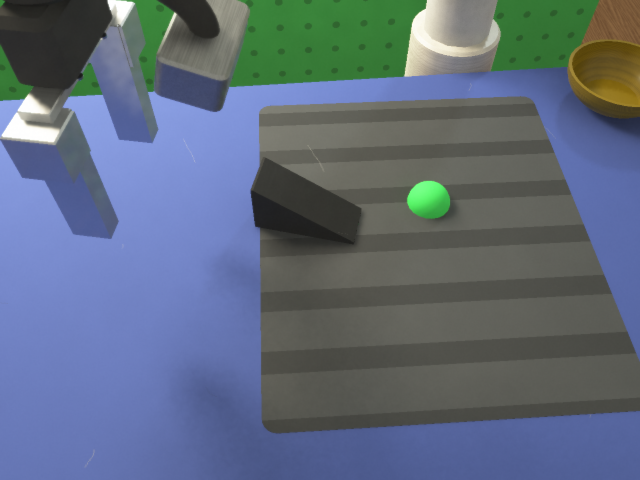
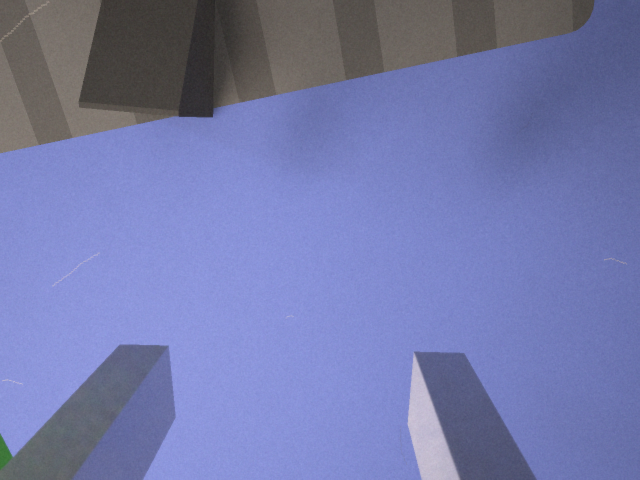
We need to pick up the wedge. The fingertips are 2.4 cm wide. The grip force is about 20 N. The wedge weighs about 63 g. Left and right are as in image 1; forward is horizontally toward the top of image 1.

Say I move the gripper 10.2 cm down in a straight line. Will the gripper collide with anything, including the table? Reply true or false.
true
